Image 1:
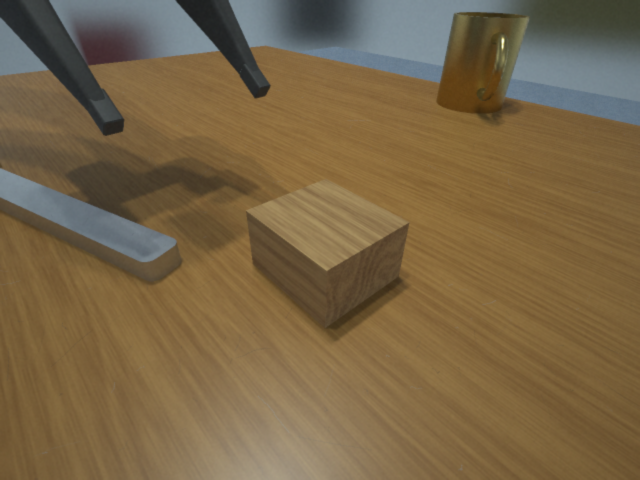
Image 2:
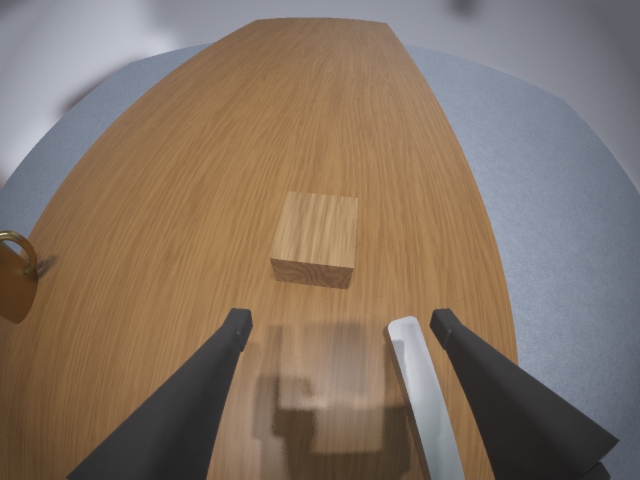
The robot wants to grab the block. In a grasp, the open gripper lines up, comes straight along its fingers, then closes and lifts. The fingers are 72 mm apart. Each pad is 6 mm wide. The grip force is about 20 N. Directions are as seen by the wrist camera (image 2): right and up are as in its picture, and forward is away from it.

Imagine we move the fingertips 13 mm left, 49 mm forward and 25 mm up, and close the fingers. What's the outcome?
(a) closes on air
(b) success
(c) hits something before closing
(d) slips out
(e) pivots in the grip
a

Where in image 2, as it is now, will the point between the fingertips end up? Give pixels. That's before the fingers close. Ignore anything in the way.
(313, 252)
